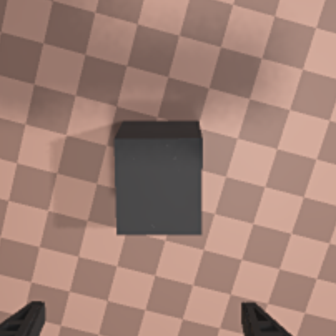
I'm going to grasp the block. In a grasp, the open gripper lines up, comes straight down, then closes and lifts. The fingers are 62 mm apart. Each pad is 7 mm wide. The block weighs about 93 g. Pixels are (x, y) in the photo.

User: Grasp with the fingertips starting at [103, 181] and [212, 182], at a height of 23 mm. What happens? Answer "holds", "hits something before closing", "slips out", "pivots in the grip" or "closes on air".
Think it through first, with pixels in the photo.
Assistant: Way in: clear.
The fingers overlap it by 20 mm from their tips.
Width at the pads: 44 mm
Once gripped, the pads press on it head-on.
Weight: about 93 g
Center of mass: [160, 174], 4 mm horizontally from the middle of where it's gripped
The pads can hold that.
Answer: holds
